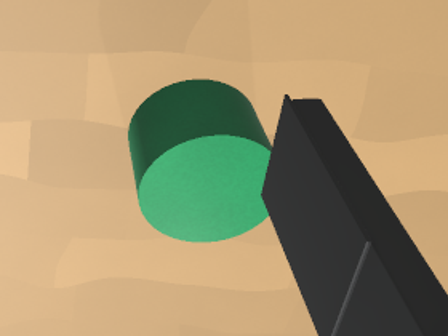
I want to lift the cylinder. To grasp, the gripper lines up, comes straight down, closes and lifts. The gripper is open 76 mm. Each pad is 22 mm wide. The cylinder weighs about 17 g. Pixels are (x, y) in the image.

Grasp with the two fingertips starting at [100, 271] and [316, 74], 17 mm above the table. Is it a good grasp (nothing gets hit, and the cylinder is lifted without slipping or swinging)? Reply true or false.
true
